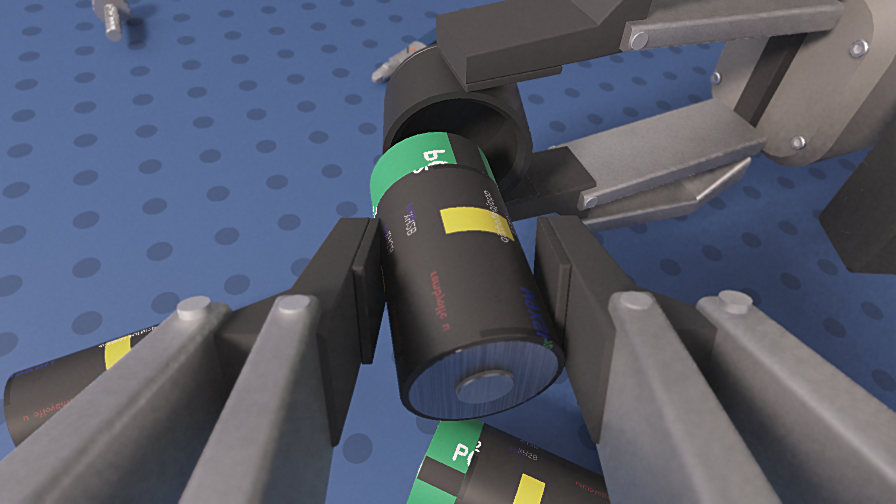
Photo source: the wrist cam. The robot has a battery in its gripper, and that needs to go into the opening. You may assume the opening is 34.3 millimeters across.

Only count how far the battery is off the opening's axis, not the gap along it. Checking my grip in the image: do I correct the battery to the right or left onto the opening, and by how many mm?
Right, 8.1 mm
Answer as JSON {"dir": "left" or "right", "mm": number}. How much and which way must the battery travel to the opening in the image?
{"dir": "right", "mm": 8.1}
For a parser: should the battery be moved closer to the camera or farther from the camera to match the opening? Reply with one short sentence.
It should be moved closer to the camera.
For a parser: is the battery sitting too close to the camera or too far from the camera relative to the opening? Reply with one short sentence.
It is too far from the camera.
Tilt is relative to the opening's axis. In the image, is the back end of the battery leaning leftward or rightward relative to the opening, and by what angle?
Rightward, 8°
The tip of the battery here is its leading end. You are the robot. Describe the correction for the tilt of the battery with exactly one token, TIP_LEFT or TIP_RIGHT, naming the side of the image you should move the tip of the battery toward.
TIP_RIGHT
